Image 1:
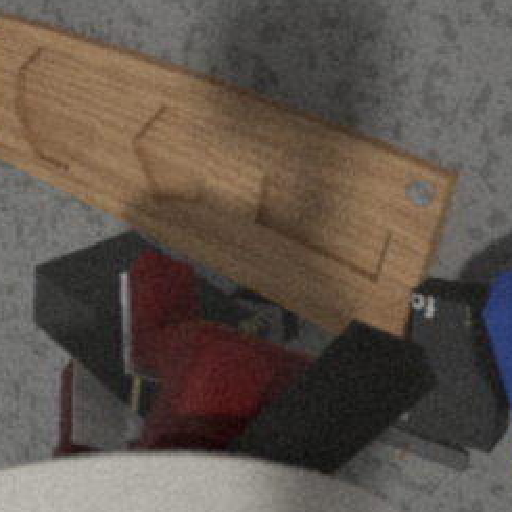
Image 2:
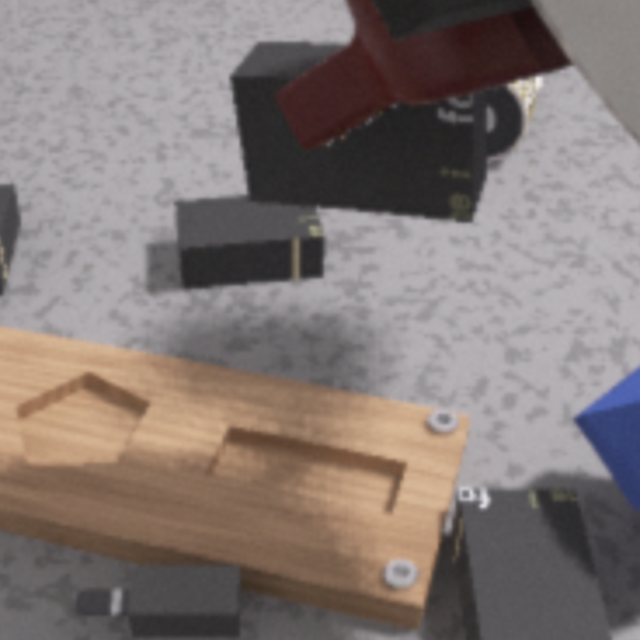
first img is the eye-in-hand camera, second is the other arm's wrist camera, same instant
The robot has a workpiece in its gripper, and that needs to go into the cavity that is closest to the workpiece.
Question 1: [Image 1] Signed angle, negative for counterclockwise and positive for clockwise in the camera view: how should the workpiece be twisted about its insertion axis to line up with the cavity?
-1.6°
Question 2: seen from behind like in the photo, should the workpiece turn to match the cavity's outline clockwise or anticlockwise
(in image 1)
anticlockwise
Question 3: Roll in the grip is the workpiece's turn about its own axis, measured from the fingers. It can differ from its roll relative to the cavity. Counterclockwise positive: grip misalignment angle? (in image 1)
+20.1°
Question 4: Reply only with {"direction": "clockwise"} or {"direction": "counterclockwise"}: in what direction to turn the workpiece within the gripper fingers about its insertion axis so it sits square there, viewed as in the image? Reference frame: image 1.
{"direction": "clockwise"}
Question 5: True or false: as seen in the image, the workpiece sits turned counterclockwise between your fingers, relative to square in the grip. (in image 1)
True
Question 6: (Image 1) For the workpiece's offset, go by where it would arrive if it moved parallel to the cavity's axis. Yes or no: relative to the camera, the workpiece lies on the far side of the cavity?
No
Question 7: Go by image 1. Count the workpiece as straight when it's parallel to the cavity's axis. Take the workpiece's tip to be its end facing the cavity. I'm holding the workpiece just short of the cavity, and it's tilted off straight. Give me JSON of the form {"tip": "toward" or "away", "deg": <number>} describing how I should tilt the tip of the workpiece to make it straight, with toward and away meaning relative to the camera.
{"tip": "away", "deg": 6.1}
